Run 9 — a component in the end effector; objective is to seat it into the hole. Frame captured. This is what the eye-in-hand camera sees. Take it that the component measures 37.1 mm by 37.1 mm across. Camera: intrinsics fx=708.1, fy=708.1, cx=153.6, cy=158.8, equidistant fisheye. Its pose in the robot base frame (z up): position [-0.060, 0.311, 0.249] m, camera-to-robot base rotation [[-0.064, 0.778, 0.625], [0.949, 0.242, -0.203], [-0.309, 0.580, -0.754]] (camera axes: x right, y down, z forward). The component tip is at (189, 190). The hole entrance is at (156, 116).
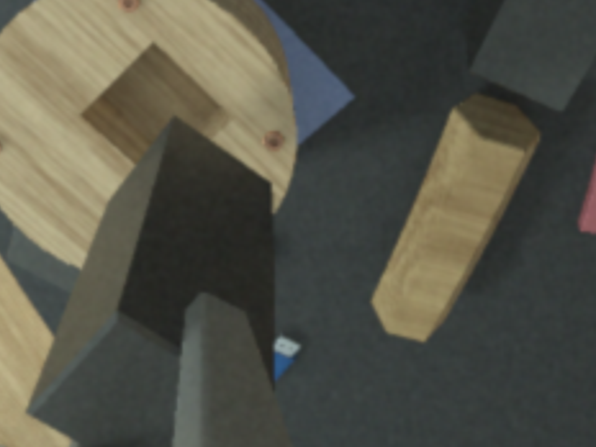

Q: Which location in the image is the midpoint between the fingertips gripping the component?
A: (154, 368)
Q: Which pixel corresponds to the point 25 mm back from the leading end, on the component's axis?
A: (181, 231)
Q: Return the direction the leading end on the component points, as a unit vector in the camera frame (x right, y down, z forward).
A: [0.14, -0.43, 0.89]
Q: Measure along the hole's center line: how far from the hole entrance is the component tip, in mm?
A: 23.3 mm
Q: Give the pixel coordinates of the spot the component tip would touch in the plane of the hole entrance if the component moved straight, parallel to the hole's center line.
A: (195, 158)
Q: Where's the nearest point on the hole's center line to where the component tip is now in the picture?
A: (146, 145)
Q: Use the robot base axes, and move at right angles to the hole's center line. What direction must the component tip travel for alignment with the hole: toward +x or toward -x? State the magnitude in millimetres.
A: -x, 12.9 mm
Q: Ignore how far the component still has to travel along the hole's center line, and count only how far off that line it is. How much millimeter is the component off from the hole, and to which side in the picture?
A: 16.5 mm to the right
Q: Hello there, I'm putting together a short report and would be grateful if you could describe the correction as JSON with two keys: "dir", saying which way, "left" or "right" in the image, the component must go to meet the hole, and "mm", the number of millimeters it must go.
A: {"dir": "left", "mm": 16.5}
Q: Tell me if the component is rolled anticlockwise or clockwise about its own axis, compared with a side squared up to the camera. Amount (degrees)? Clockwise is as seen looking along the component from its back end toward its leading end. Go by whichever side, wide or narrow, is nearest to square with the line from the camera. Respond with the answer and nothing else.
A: Clockwise, 26°
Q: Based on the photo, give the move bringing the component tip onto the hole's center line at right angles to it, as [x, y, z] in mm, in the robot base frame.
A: [-12.9, -15.2, -0.3]
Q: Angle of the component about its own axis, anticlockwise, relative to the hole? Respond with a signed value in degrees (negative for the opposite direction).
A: 9
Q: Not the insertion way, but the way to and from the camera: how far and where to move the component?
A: 11.3 mm closer to the camera
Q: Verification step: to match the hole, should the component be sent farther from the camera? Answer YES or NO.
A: NO
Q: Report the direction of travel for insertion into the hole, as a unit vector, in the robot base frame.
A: [0.21, -0.16, -0.96]
